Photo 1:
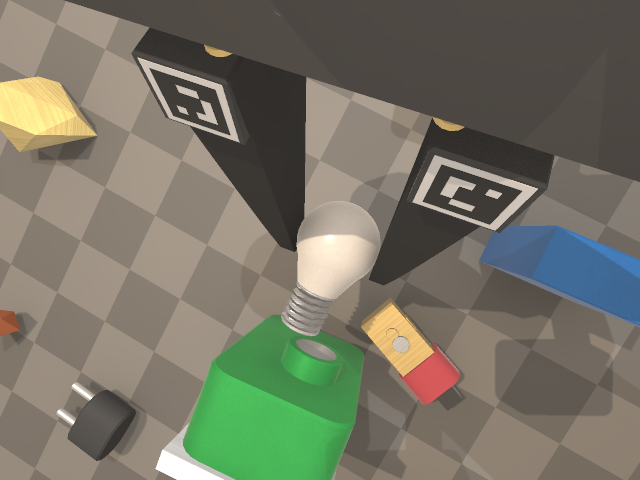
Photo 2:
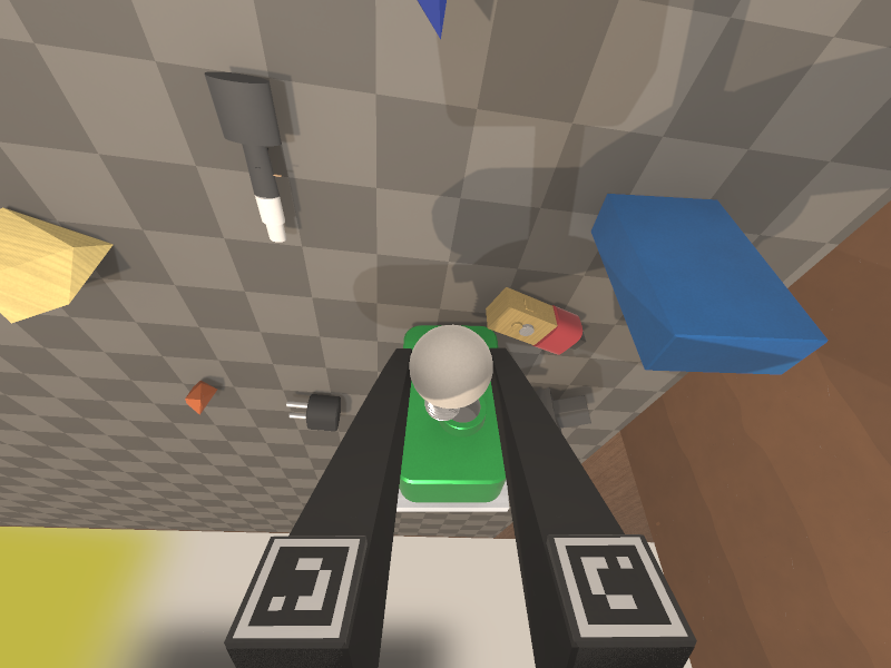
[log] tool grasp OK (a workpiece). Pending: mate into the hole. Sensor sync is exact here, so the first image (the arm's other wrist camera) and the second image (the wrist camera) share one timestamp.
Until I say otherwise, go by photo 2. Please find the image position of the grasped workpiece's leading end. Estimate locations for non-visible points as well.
(442, 404)

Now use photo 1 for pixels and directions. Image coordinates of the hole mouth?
(316, 349)

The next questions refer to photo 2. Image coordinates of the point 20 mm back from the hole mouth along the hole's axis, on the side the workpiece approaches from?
(464, 384)

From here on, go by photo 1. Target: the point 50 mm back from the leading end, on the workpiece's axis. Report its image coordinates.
(353, 210)

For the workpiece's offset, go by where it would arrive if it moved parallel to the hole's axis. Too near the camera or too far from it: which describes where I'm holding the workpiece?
Too near the camera.

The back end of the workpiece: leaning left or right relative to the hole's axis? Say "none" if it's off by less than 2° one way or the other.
Right

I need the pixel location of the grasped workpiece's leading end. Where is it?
(299, 325)

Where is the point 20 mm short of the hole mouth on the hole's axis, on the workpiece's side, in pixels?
(334, 303)

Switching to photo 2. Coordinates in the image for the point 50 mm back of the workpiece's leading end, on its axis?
(455, 348)

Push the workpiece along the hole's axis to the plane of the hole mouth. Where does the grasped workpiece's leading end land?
(442, 411)

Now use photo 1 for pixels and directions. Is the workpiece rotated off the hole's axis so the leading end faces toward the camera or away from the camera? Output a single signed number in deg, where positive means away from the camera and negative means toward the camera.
5.2

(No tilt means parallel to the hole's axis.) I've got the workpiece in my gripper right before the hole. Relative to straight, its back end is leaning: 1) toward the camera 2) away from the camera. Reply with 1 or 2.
1

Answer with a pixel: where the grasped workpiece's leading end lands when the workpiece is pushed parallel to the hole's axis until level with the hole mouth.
(293, 342)

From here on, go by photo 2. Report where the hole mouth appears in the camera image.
(462, 405)
